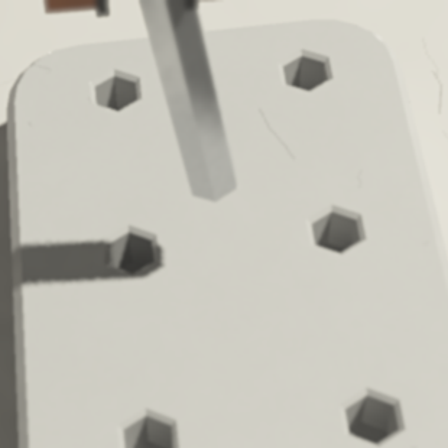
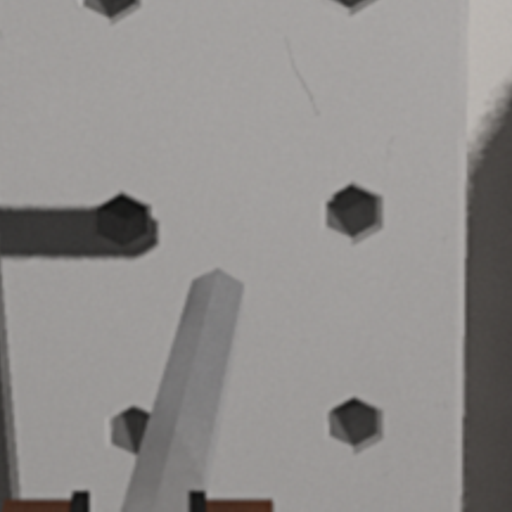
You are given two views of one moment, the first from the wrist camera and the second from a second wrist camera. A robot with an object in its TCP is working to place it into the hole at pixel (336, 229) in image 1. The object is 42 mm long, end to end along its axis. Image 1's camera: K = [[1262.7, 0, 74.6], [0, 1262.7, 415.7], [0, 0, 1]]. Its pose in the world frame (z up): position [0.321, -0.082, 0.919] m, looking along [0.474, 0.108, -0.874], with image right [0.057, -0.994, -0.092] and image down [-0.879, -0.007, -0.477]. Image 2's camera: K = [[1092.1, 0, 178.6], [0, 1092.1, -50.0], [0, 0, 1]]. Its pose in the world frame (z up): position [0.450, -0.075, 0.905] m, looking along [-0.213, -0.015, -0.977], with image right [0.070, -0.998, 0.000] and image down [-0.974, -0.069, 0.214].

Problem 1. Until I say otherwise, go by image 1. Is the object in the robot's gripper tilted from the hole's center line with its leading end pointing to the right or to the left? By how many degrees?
9° right

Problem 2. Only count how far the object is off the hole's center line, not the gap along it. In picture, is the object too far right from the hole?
No

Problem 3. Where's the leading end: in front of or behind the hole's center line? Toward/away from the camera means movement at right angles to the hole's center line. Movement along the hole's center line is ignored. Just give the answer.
in front

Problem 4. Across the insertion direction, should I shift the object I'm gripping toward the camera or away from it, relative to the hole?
I should shift it away from the camera.
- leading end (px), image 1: (214, 183)
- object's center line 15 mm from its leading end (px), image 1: (187, 76)
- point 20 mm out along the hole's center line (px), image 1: (355, 98)
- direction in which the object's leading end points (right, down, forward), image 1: [0.25, 0.48, 0.84]
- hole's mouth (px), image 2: (351, 213)
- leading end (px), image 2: (218, 294)
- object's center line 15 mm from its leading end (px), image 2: (192, 396)
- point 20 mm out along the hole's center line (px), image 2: (391, 329)
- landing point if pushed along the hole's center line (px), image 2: (214, 232)
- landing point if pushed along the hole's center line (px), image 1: (213, 252)

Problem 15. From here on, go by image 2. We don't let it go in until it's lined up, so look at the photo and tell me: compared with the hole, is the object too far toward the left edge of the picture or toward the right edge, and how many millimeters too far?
Toward the left edge, 13 mm

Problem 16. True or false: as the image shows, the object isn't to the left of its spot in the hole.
False
